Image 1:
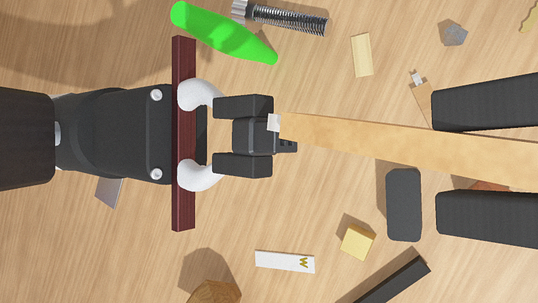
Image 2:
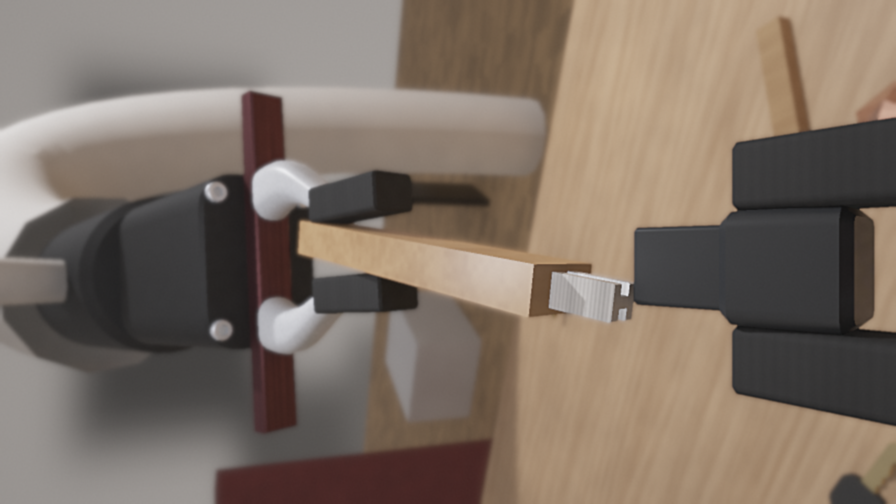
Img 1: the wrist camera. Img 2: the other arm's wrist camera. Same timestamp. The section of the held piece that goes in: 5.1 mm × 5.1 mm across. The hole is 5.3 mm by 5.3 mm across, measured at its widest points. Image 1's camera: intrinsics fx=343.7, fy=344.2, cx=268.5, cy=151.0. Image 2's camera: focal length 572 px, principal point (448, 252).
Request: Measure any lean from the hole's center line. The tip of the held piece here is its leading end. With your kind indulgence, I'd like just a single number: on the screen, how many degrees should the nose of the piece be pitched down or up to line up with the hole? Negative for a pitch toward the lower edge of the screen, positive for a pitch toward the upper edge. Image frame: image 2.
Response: +7.4°
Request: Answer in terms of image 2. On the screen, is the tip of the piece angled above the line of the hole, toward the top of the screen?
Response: No
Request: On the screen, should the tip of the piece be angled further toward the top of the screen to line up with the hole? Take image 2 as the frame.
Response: Yes
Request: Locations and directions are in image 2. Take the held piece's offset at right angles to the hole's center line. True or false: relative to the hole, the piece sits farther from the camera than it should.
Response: False
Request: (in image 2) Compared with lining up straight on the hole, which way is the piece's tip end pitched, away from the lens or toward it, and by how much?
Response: Toward the lens, 3.7°
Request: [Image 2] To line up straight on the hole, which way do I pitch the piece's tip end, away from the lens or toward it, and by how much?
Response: Away from the lens, 3.7°
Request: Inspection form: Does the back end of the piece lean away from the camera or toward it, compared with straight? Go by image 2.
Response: The back end leans 3.7° away from the camera.
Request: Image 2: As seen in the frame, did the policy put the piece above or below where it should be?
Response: Below
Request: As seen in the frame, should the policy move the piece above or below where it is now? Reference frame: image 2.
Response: Above
